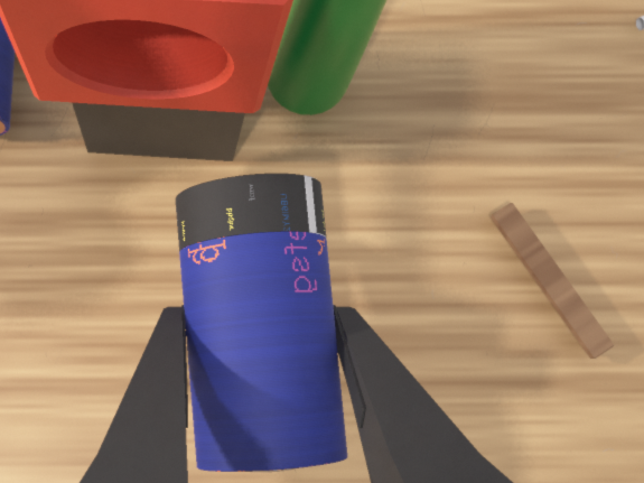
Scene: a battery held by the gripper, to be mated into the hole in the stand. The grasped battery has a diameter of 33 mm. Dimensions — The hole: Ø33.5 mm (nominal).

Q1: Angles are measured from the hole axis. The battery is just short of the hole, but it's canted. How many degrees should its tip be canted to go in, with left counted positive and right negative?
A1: -8°
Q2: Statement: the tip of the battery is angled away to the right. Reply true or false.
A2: false
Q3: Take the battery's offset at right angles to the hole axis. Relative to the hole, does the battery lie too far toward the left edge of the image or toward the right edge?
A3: It lies too far toward the right edge.
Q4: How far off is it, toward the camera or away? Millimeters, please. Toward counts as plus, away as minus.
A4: -31.3 mm
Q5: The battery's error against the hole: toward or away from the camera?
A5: Away
